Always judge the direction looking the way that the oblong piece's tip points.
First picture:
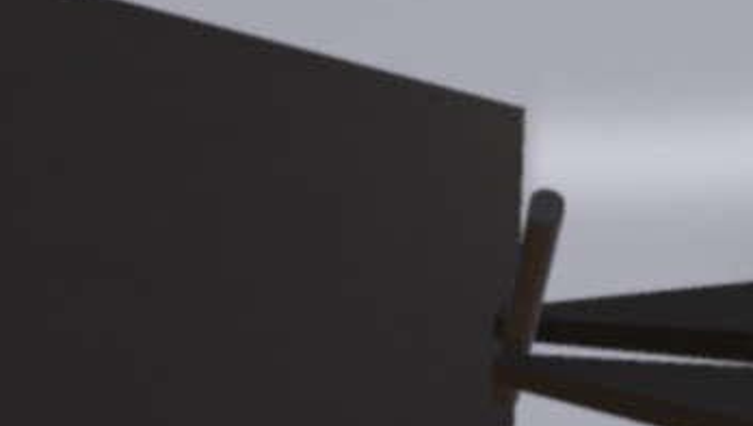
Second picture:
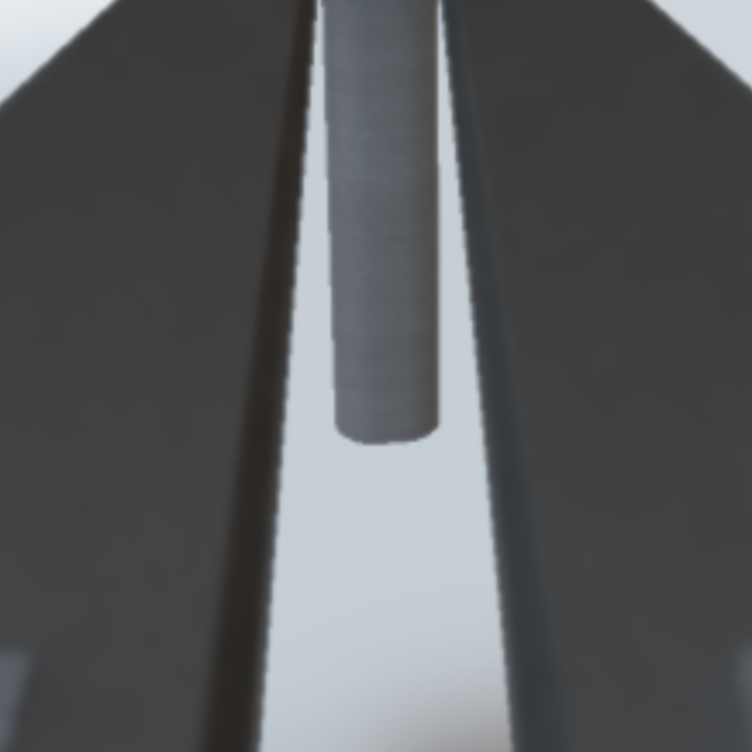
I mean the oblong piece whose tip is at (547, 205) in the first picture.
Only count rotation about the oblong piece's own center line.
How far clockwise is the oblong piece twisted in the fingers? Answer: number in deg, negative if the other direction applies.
-5
